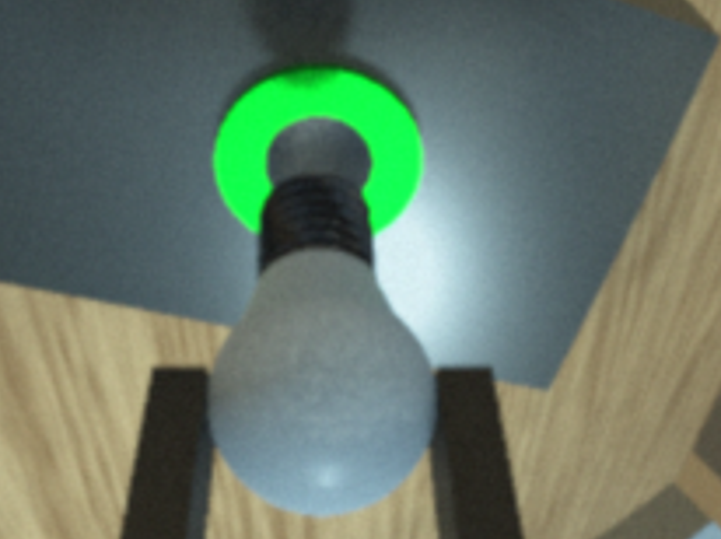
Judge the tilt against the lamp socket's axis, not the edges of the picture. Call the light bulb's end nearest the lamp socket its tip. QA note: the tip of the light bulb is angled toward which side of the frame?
Left
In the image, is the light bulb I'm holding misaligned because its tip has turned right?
No
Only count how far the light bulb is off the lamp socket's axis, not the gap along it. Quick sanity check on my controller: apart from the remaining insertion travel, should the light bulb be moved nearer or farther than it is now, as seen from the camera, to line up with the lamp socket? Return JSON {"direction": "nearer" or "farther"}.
{"direction": "farther"}
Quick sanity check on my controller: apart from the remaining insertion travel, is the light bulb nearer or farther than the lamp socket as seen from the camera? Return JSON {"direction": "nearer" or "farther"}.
{"direction": "nearer"}
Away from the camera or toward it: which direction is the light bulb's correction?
Away from the camera.
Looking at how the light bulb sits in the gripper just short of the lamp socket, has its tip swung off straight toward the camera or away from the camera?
Its tip has swung 9° toward the camera.
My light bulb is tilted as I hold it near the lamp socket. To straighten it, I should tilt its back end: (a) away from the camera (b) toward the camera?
b
